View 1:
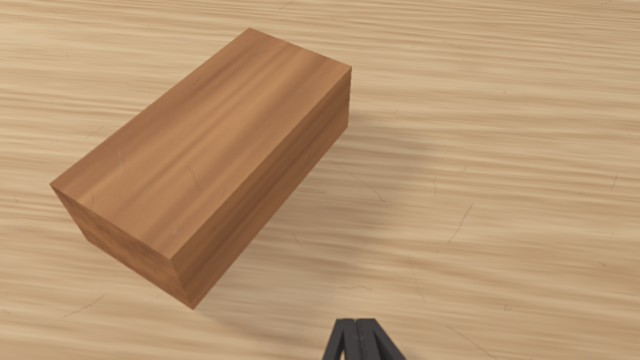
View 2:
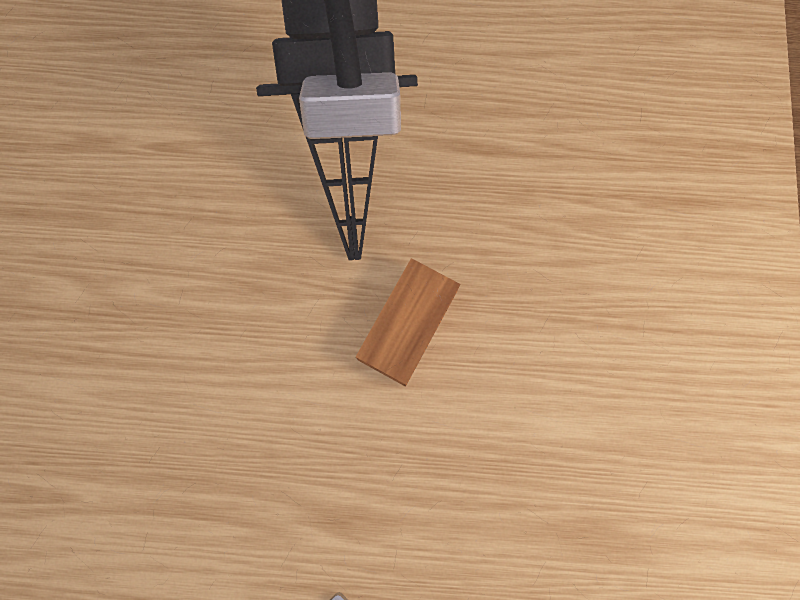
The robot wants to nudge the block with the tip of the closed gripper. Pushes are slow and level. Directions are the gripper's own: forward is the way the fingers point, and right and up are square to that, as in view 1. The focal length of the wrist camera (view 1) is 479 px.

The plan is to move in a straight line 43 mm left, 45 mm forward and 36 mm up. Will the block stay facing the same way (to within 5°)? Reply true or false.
false

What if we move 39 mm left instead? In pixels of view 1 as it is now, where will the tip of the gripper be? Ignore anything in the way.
[191, 330]

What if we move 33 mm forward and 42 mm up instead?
[346, 138]

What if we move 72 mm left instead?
[53, 332]

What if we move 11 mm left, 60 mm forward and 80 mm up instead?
[308, 14]

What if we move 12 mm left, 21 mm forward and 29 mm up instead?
[303, 191]
